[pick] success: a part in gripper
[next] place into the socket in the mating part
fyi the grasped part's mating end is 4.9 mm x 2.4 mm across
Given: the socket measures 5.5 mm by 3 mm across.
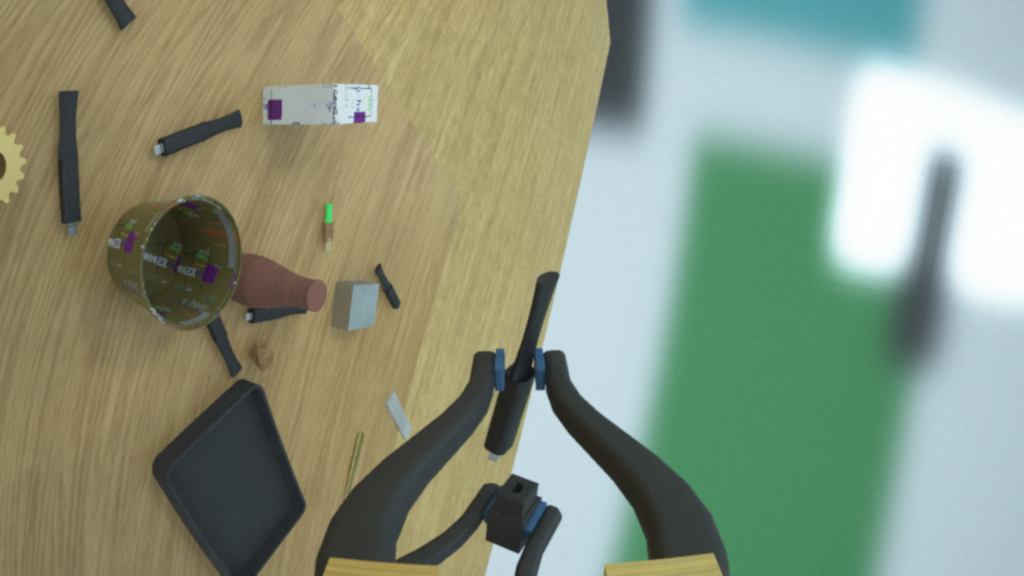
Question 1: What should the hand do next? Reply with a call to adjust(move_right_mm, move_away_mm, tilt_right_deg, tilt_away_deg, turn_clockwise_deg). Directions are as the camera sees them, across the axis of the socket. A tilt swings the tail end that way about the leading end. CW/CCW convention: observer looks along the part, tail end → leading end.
adjust(8.5, 0.3, -9, 4, -3)

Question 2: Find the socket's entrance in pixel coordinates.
(517, 488)

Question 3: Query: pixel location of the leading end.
(494, 457)

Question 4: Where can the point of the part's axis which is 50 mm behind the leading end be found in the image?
(534, 326)

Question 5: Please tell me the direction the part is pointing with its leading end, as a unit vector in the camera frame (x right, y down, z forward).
[-0.23, 0.88, 0.42]

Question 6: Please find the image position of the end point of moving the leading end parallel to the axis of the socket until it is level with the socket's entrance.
(492, 485)

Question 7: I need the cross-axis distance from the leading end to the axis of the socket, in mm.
8.6 mm
